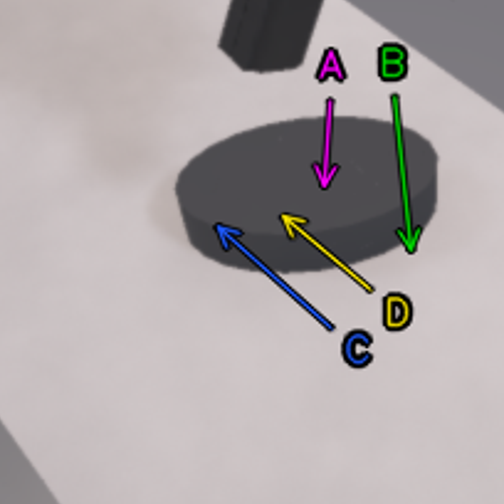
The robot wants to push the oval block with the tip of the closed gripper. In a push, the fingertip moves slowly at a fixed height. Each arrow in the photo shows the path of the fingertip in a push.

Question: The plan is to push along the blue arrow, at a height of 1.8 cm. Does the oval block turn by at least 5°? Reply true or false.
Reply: true
